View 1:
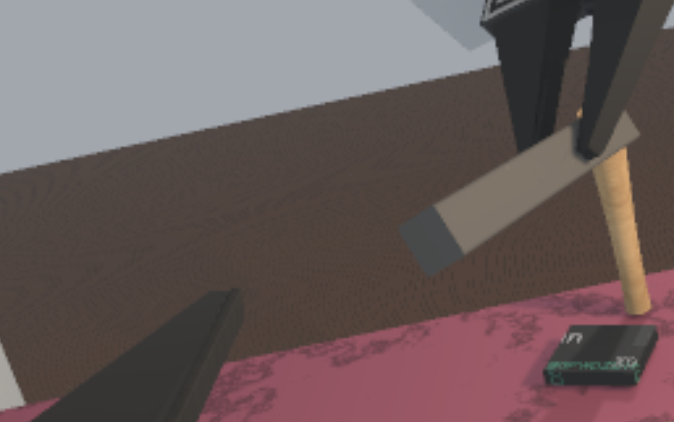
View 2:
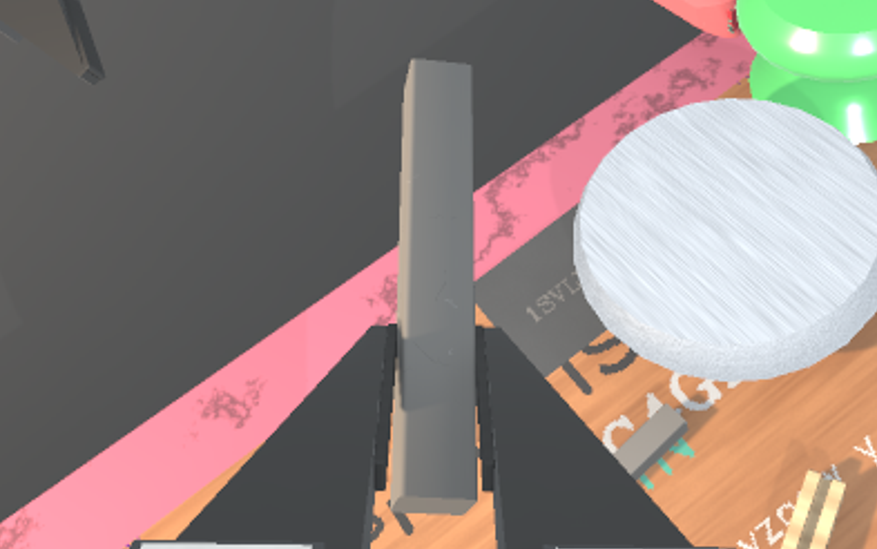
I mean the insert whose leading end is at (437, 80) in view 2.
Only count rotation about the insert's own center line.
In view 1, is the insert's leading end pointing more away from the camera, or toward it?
toward
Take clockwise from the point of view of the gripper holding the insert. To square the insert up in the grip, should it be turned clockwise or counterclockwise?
counterclockwise
